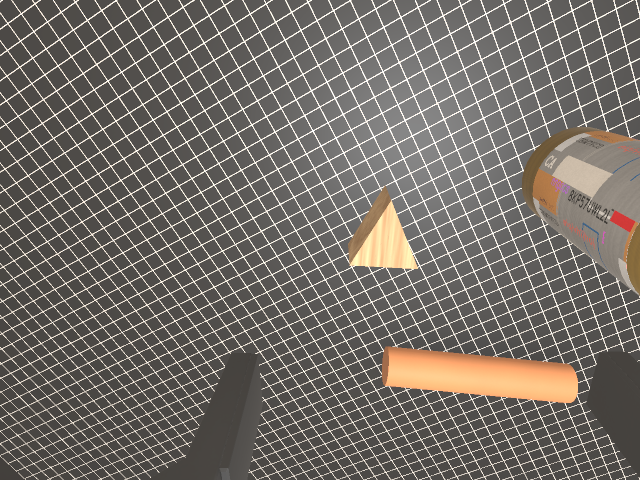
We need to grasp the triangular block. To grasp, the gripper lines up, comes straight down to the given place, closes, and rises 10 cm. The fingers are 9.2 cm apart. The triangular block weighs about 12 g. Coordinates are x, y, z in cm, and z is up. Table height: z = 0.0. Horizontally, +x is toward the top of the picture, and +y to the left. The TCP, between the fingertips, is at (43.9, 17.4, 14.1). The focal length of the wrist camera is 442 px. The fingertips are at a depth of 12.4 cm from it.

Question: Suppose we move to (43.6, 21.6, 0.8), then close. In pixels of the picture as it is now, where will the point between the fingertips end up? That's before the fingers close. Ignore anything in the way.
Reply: (304, 223)

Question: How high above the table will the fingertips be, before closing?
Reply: 0.8 cm

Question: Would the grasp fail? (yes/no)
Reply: yes
